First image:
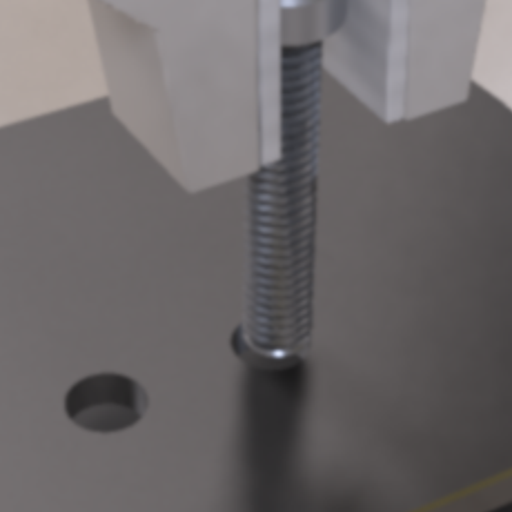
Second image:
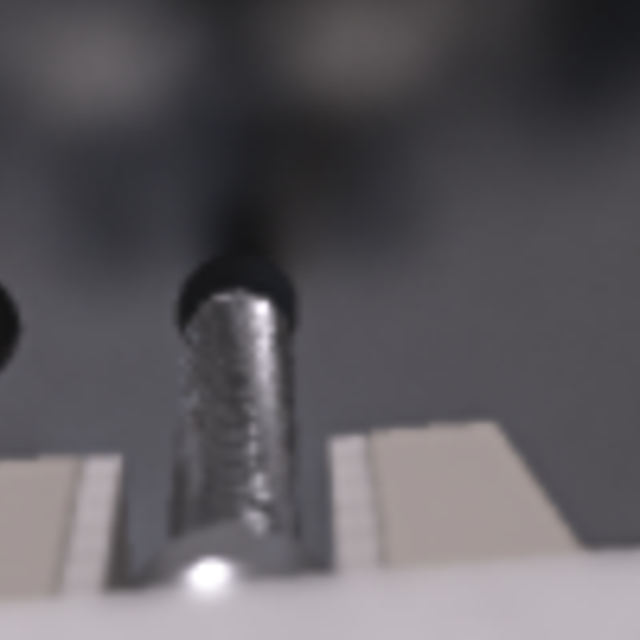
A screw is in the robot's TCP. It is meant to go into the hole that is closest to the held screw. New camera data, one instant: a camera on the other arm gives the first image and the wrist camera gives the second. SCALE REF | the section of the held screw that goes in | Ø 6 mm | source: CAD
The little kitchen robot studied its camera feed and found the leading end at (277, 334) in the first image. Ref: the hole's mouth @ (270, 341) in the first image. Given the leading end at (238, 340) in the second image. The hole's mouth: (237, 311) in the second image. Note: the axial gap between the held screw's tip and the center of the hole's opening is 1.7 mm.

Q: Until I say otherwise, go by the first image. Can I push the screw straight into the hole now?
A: No. Shift the screw 0.5 mm to the left and 0.9 mm away from the viewer. Then push it straight in.
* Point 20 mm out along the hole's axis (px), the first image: (278, 158)
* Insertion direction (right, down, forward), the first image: [-0.07, 0.76, 0.65]
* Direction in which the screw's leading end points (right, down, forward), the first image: [-0.05, 0.77, 0.63]
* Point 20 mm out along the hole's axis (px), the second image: (237, 472)
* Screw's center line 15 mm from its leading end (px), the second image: (236, 454)
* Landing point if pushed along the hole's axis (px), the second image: (238, 328)
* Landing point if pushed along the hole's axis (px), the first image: (276, 349)
